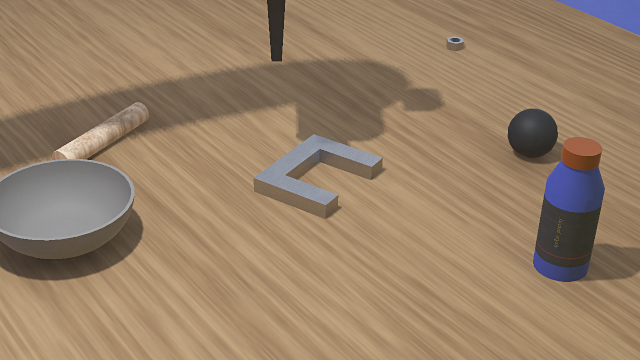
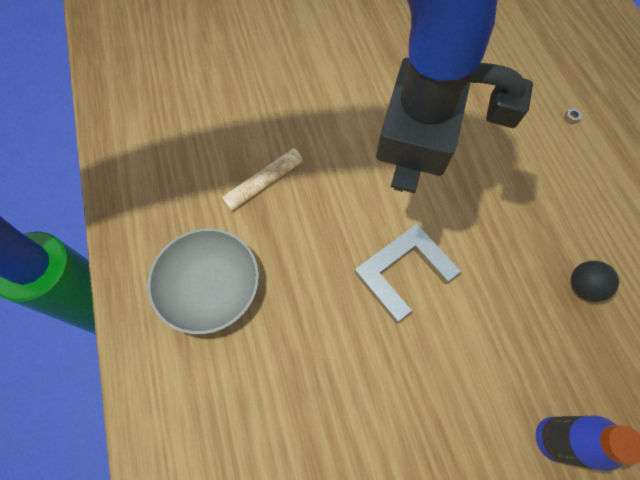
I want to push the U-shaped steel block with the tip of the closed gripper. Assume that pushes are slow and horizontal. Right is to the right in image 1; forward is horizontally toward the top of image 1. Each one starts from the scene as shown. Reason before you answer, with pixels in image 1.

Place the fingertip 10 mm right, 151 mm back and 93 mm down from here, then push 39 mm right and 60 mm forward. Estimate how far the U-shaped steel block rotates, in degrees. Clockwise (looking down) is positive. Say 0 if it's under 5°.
Center of mass: [312, 171]
Path: [281, 232] to [326, 195]
Looking along the push, its line passes 34 mm right of the center of mass.
Pushing on the right turns it counterclockwise.
Answer: -14

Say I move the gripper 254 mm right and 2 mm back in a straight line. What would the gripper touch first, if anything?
Path of the gripper's tip: [276, 60] to [544, 66]
Height above the table: 101 mm to 101 mm
Nothing is in the way.
Answer: Nothing

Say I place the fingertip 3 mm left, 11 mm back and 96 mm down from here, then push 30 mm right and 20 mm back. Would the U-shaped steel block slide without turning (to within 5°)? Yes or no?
Center of mass: [312, 171]
Path: [273, 153] to [303, 163]
Looking along the push, its line passes 11 mm left of the center of mass.
Pushing on the left turns it clockwise.
Answer: No
